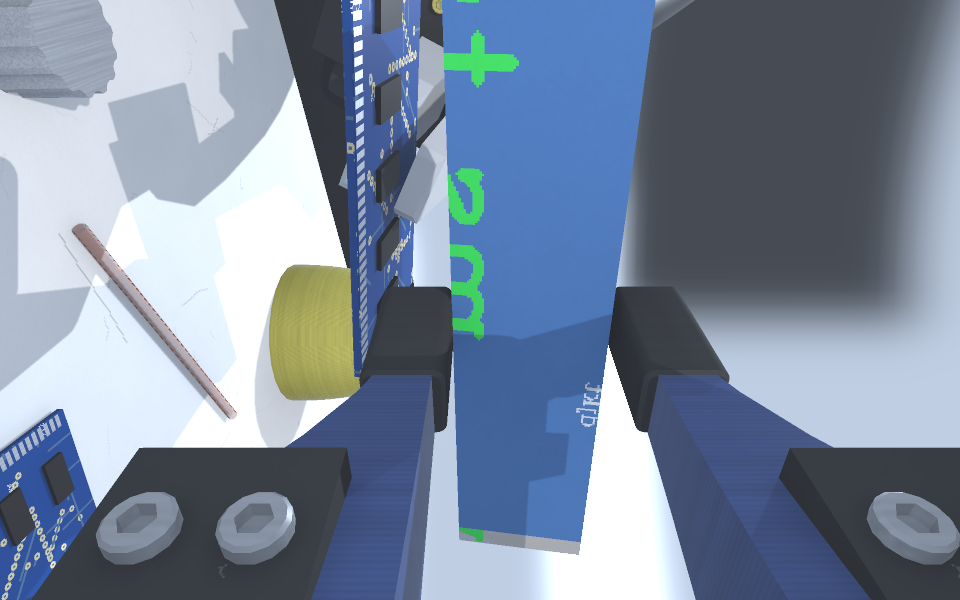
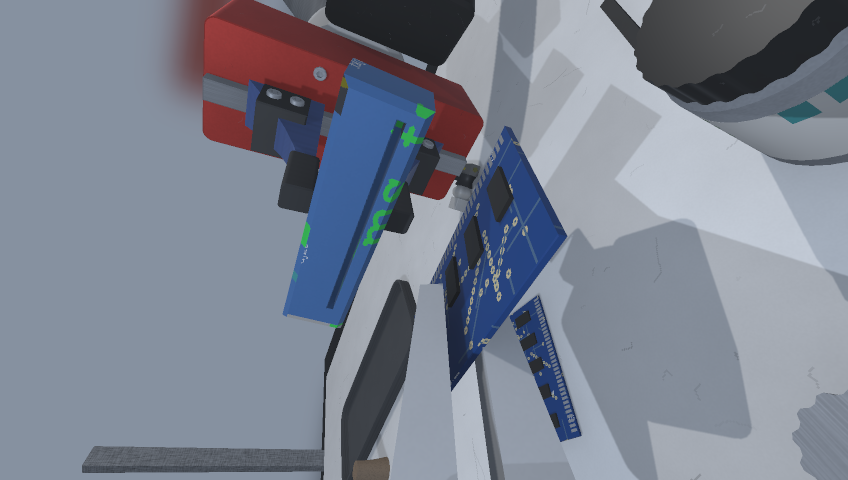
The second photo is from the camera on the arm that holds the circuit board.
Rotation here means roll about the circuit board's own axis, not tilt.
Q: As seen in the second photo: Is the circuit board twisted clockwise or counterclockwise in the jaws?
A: Clockwise
